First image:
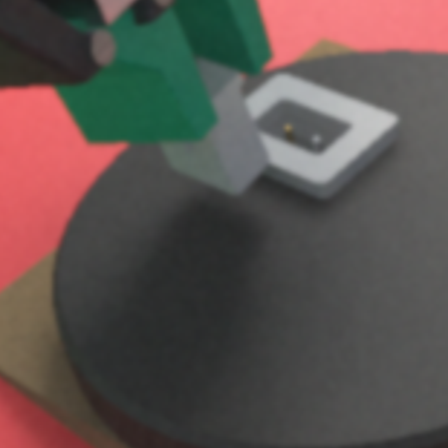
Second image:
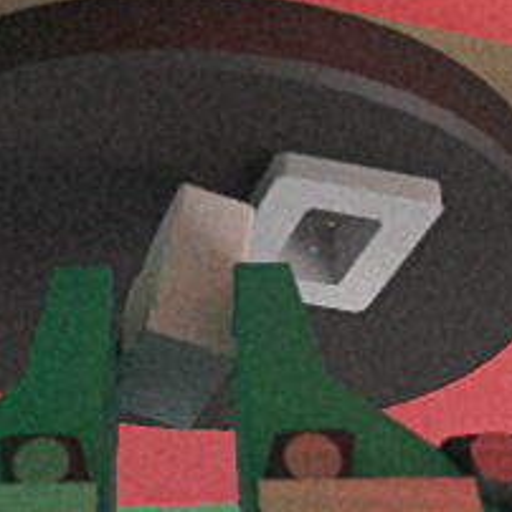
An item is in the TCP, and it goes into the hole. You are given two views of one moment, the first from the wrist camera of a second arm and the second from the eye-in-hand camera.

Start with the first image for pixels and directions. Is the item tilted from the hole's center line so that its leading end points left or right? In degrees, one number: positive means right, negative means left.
+9
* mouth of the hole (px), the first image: (300, 125)
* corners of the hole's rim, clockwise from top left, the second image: (308, 206), (385, 221), (337, 286), (265, 273)
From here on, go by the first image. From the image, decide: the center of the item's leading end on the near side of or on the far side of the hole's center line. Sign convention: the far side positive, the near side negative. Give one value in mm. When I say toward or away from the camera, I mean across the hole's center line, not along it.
-8.1
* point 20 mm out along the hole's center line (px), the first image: (279, 22)
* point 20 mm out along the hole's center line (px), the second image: (332, 418)
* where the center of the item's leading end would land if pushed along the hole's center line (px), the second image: (200, 214)
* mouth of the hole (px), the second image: (323, 248)
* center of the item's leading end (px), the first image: (221, 164)
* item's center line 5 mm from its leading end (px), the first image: (210, 141)
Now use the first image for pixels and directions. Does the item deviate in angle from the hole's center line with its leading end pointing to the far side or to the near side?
far side
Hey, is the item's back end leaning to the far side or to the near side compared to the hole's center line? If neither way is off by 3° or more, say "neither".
near side
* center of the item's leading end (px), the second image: (199, 230)
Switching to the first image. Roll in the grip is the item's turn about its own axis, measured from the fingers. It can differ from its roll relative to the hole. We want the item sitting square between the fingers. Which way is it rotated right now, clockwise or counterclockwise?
Right now it's rotated clockwise, by 17°.
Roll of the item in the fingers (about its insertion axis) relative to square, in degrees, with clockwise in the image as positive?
17°
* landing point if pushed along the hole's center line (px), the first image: (223, 174)
